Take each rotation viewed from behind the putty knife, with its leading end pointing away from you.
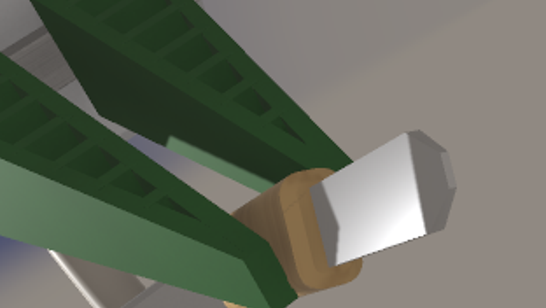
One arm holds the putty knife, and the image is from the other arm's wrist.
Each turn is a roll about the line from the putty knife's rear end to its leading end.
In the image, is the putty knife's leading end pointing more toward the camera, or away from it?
toward

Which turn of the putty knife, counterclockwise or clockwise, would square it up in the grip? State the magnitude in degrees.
clockwise, 23°
